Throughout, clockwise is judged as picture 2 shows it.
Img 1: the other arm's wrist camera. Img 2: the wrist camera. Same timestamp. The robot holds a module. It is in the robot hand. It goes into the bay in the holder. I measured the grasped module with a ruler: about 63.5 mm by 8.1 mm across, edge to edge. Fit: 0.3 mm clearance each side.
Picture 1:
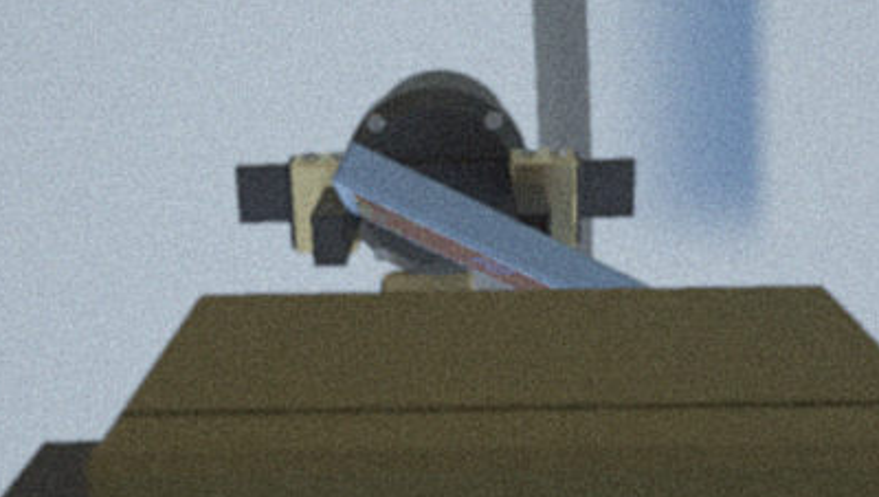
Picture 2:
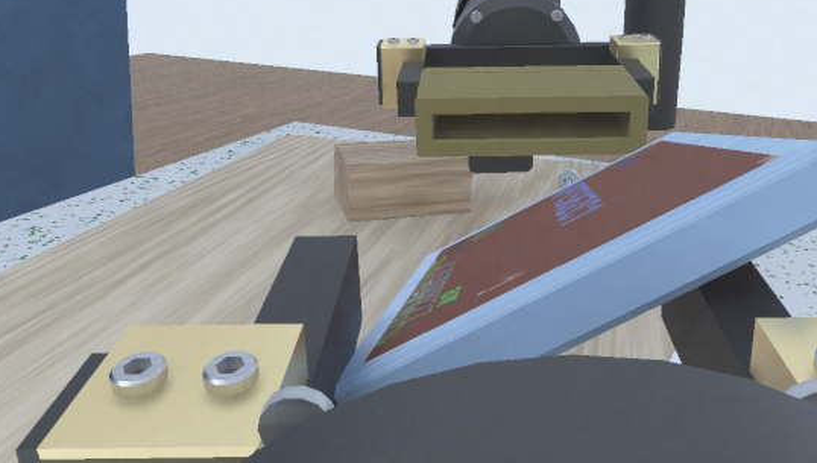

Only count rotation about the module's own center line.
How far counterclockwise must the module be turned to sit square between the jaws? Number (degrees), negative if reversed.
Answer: -26.3
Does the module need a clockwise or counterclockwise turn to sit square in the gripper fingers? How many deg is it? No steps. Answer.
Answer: 26.3 degrees clockwise
